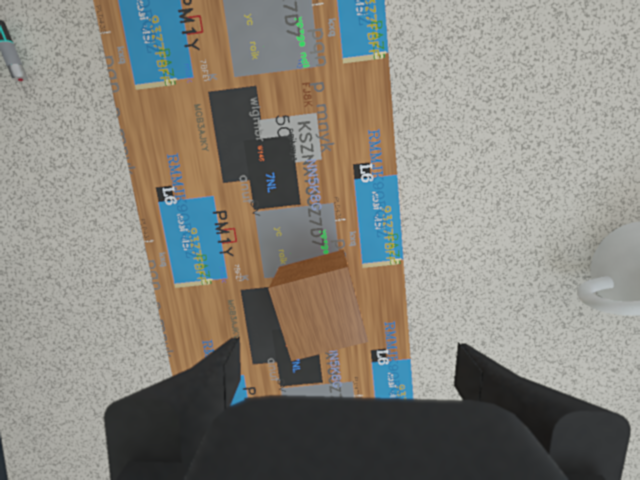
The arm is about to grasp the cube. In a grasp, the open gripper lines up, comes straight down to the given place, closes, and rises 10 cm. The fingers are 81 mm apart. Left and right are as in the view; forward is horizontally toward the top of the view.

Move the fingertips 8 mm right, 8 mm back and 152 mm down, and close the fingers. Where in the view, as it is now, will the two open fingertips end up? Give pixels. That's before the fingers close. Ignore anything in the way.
(295, 270) and (396, 272)

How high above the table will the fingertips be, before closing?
33 mm

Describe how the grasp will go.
A finger hits the cube on the way in.
